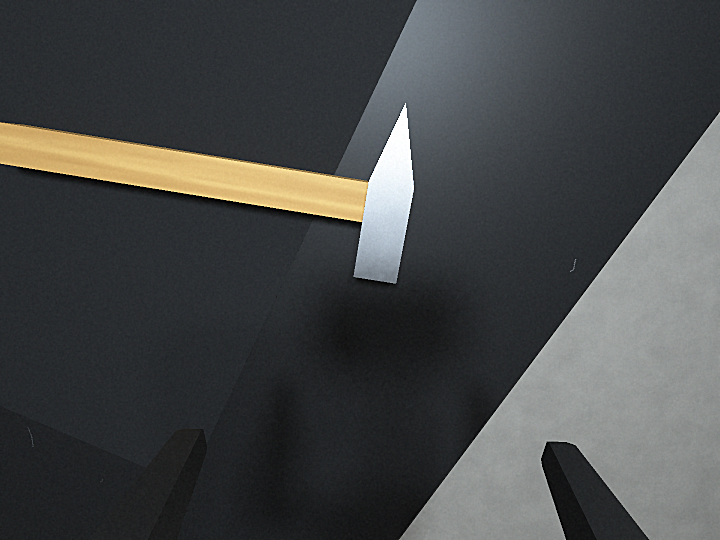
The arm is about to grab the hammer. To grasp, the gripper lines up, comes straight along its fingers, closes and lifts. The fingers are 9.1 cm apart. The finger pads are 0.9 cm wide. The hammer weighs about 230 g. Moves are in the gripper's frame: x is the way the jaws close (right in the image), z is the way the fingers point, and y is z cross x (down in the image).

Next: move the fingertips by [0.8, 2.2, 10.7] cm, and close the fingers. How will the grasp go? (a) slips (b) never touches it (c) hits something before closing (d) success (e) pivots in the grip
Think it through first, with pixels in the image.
Open fingertips: [299, 293] and [478, 299]
Their height above the table: 0.8 cm
Way in: clear.
Between the pads: nothing. They close 0.6 cm to the side of it.
Answer: b
